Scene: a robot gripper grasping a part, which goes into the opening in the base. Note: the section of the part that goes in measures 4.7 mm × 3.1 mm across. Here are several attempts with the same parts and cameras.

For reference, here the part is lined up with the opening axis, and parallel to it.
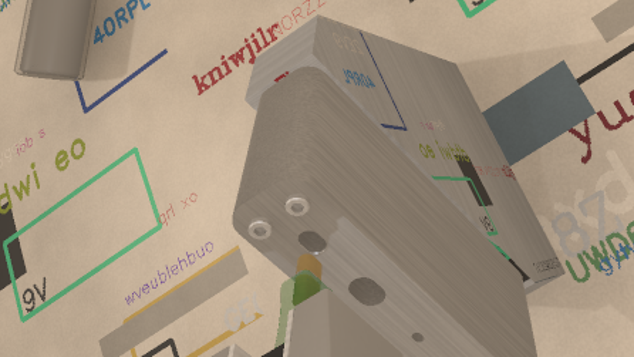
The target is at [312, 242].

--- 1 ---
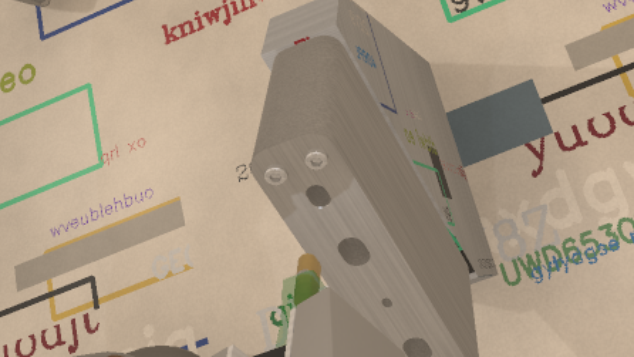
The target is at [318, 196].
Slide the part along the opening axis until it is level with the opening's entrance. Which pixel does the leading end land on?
[316, 197]
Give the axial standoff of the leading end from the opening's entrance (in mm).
15.9 mm

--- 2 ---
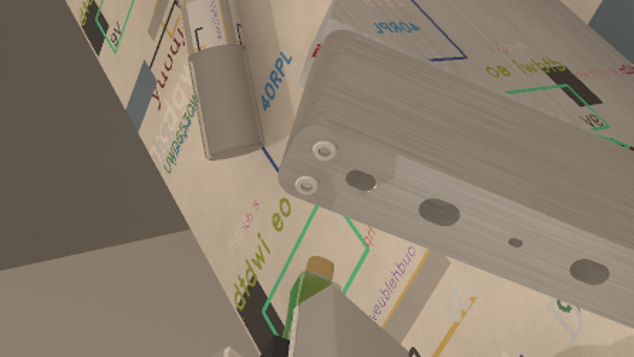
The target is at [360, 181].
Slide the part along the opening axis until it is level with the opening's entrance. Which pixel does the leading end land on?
[329, 221]
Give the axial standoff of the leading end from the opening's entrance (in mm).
10.5 mm

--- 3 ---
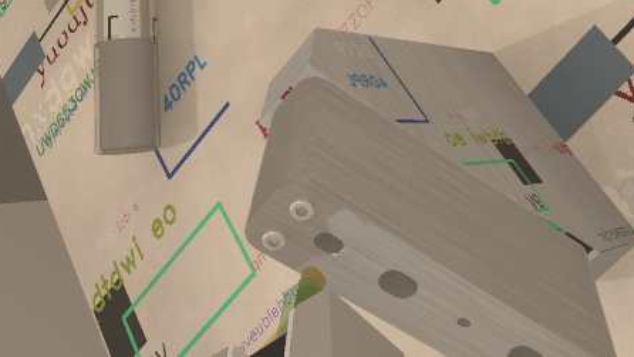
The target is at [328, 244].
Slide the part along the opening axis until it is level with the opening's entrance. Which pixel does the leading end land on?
[316, 256]
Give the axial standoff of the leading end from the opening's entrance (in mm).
4.7 mm

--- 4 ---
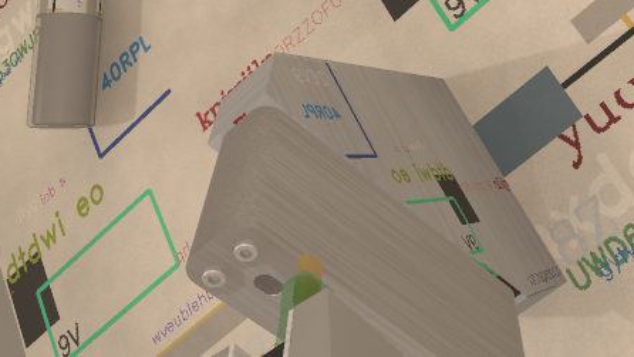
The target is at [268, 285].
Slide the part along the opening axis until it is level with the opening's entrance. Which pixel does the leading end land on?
[311, 253]
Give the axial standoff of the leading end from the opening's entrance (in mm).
2.3 mm

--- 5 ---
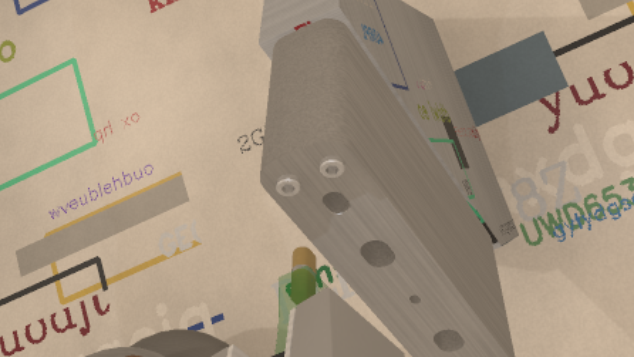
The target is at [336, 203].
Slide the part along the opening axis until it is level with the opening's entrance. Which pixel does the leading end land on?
[305, 226]
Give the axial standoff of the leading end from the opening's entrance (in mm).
6.0 mm

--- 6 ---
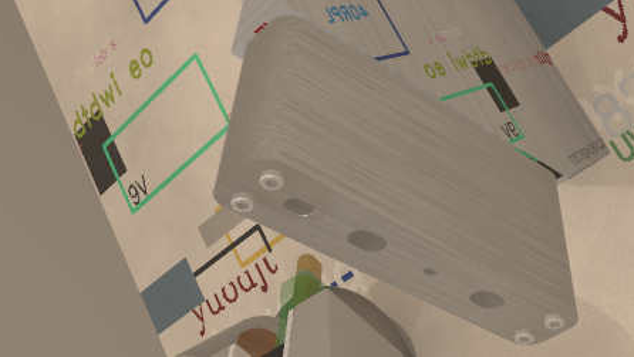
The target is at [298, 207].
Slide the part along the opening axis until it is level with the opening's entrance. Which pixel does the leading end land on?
[314, 224]
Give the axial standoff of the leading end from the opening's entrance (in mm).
7.3 mm

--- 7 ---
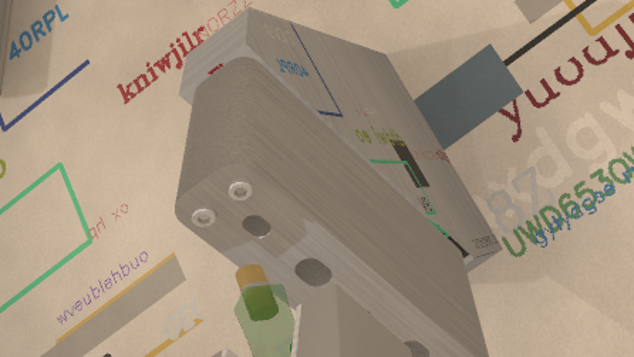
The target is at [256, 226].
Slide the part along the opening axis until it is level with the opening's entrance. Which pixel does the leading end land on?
[250, 231]
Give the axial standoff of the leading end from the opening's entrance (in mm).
9.1 mm
